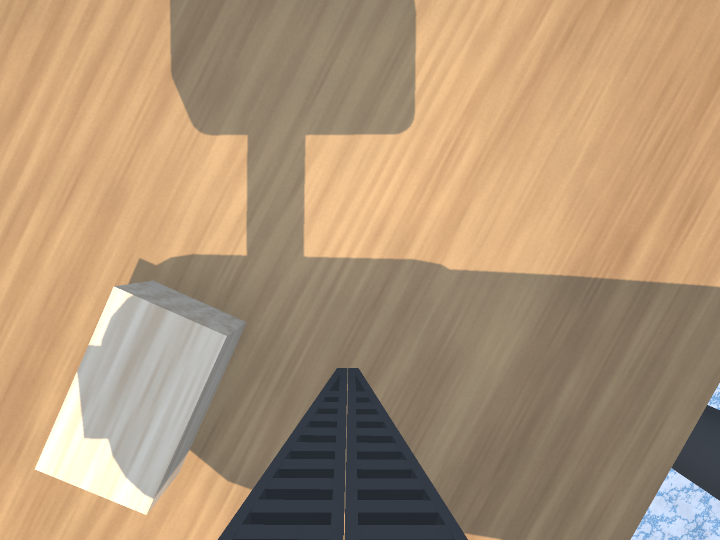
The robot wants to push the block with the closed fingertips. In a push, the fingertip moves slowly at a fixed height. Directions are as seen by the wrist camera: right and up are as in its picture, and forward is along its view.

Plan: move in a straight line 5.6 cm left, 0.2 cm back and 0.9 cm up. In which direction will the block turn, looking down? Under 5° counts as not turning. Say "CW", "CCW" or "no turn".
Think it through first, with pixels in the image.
The push goes from (347, 376) to (160, 347).
In the image, it goes mostly left.
The center of mass is at (149, 389). Projected to the push's height, it's at (140, 395).
The push's line passes above the center of mass.
Pushing left, above the center of mass, turns it counterclockwise.
Answer: CCW
